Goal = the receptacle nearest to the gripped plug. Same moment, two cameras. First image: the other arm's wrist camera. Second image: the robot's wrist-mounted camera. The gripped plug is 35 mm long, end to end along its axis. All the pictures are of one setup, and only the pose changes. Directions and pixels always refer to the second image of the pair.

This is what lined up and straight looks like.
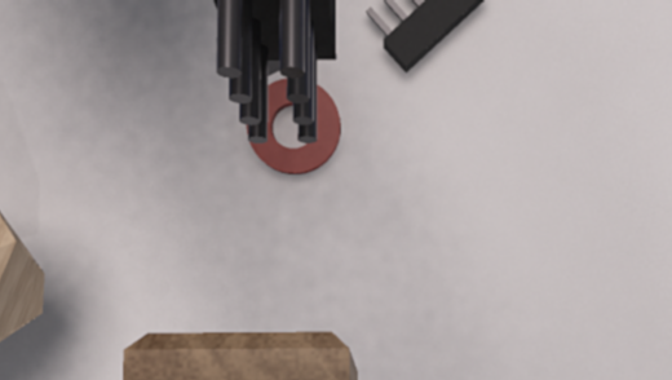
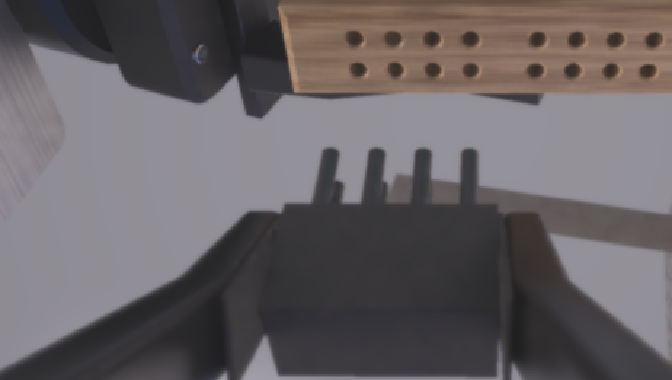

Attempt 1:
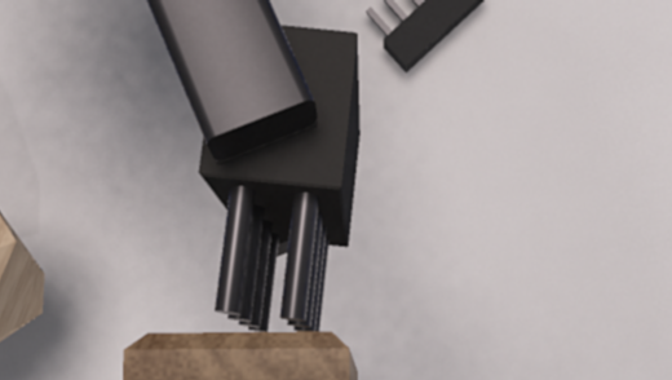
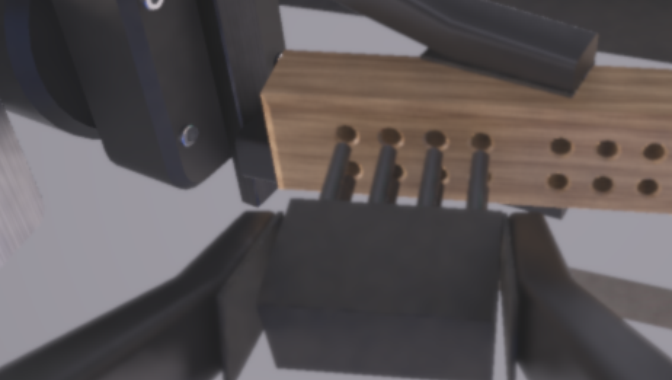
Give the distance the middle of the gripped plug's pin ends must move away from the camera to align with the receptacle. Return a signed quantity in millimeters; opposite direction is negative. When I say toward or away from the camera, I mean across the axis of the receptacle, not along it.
-0.2

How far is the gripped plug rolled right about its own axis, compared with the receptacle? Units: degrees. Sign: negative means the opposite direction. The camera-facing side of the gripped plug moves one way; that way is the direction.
0

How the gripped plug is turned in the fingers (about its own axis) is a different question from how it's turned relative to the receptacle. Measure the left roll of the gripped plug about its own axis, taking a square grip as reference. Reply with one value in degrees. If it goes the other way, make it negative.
0

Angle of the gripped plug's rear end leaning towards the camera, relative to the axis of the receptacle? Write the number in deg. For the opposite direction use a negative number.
-6

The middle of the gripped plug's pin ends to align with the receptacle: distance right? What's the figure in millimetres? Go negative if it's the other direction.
-0.3
